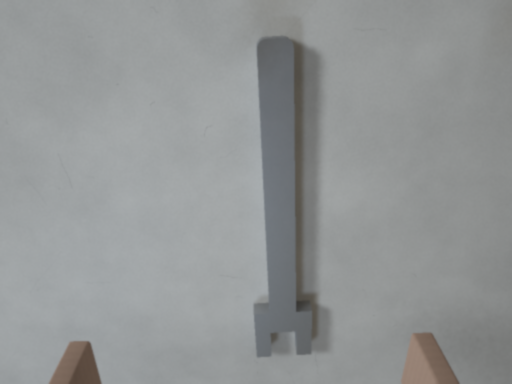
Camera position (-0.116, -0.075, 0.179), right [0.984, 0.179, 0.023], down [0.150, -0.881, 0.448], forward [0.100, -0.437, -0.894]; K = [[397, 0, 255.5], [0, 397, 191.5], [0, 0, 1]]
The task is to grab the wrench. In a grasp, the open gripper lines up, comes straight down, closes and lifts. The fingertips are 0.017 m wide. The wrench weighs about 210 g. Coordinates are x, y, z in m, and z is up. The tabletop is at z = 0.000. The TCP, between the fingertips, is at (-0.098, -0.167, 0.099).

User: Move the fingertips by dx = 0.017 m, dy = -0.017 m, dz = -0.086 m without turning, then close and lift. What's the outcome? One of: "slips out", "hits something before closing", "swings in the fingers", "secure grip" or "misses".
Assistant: misses

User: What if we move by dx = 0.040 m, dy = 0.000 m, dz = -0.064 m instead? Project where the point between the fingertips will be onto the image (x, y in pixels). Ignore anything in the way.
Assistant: (340, 250)
